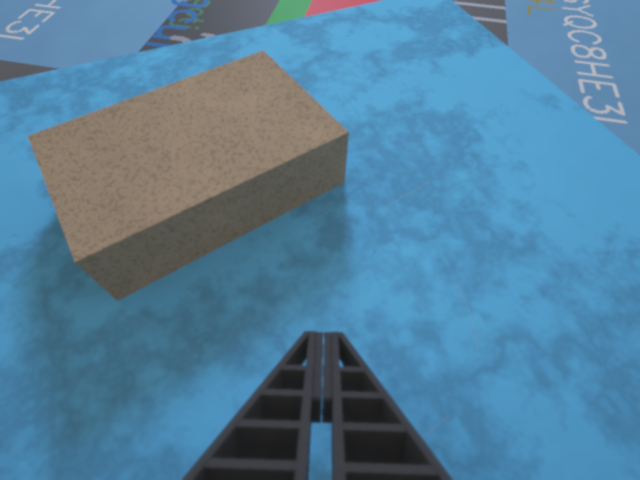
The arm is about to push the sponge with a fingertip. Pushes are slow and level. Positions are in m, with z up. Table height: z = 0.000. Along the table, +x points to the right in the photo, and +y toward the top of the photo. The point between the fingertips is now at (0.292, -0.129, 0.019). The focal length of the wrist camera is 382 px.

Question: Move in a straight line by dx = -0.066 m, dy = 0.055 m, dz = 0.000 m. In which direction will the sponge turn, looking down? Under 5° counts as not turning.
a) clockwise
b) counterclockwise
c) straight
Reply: a

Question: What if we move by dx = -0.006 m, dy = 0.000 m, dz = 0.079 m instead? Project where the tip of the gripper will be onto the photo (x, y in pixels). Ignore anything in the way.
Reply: (281, 144)

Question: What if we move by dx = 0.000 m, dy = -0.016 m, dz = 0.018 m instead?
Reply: (324, 384)

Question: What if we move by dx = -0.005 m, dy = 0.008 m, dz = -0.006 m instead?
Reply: (308, 322)
